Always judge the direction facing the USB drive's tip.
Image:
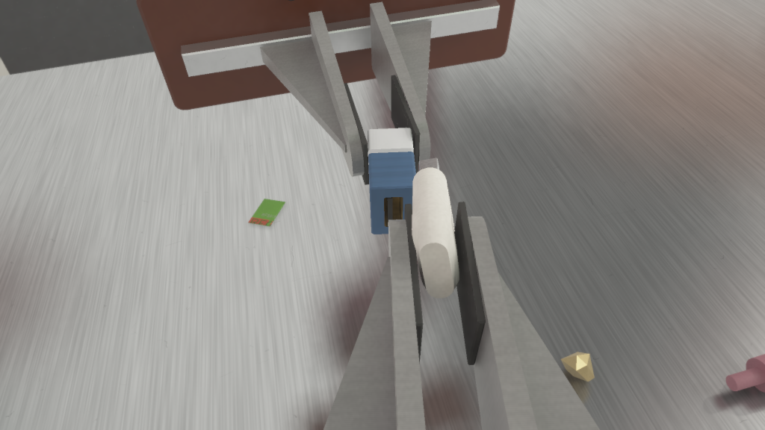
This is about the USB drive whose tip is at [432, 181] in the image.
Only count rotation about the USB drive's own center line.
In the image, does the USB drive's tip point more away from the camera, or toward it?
Away

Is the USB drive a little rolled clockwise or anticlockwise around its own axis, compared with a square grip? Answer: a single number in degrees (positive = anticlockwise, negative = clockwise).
-10
